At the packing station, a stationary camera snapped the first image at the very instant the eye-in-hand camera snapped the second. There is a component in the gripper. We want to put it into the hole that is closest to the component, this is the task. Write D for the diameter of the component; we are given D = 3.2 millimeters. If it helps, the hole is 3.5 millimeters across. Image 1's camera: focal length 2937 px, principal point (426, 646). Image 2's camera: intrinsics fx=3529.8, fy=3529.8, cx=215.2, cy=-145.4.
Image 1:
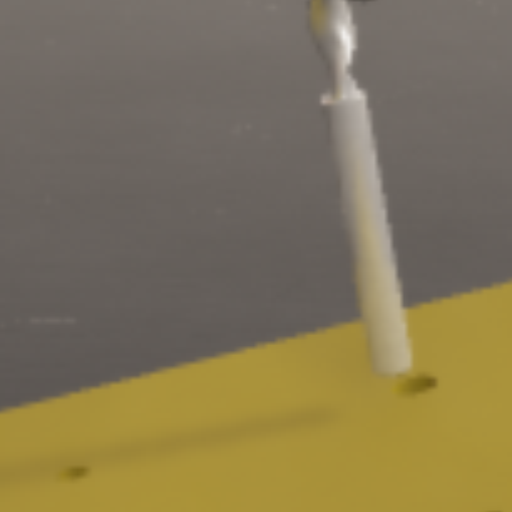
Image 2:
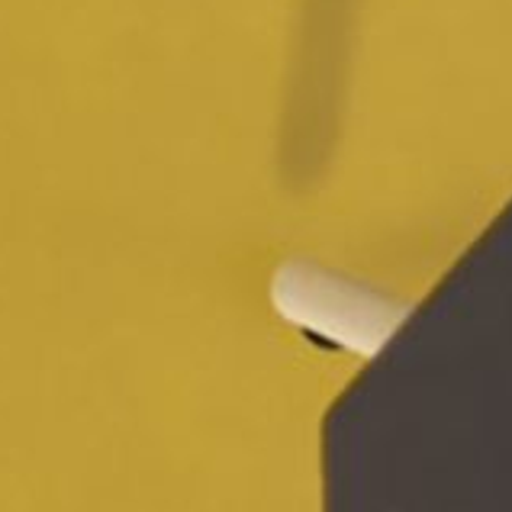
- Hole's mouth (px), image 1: (414, 385)
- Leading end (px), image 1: (392, 370)
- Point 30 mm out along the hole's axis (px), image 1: (334, 13)
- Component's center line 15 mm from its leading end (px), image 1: (359, 187)
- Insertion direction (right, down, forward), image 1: [0.19, 0.87, 0.45]
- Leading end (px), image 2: (301, 287)
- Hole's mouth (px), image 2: (333, 314)
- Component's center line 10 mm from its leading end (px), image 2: (364, 315)
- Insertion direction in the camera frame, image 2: [-0.28, 0.02, 0.96]
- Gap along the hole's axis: 2.6 mm
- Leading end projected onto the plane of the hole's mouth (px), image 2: (284, 282)
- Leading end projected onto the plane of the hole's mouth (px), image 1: (399, 401)
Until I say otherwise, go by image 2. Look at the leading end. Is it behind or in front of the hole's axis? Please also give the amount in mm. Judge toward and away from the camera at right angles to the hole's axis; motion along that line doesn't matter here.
2.9 mm in front
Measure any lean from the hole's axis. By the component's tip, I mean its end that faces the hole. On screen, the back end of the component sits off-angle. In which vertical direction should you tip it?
Up
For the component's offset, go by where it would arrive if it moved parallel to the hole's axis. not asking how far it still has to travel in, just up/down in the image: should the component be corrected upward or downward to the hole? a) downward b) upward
a
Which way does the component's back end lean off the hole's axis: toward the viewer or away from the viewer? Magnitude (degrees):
1° toward
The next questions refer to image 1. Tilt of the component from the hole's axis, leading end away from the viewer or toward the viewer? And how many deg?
1° away
